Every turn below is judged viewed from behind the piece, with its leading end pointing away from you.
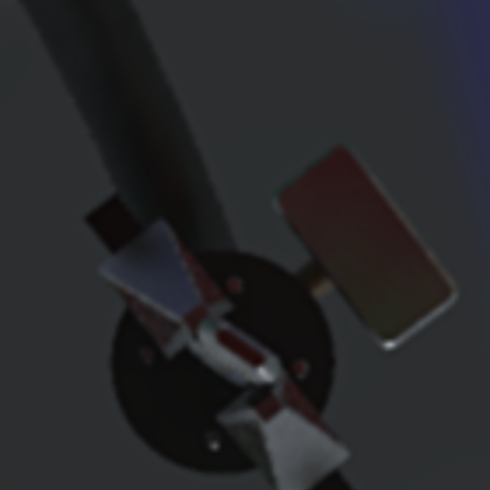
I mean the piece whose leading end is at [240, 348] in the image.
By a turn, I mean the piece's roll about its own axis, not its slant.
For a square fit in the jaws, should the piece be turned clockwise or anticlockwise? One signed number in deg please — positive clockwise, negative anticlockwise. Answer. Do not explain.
-16.8
